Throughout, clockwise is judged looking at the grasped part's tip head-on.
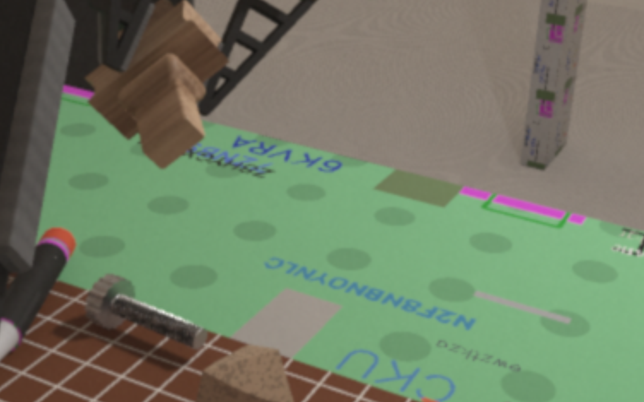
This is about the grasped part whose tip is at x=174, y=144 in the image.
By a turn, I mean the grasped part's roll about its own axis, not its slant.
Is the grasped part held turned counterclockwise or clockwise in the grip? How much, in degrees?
clockwise, 18 degrees

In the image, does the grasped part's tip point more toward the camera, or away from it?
toward

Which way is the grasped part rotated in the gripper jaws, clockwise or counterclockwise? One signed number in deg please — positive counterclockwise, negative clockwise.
-18
